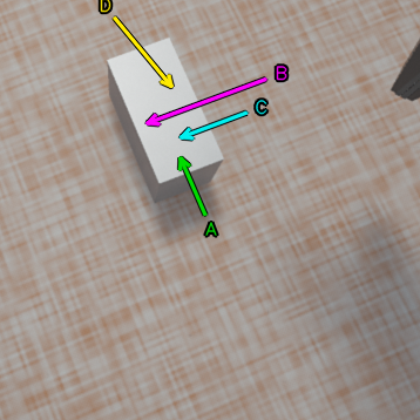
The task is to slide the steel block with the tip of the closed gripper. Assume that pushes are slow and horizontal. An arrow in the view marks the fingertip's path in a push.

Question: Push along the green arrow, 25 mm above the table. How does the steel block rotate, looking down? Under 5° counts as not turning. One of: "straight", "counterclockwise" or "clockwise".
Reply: straight
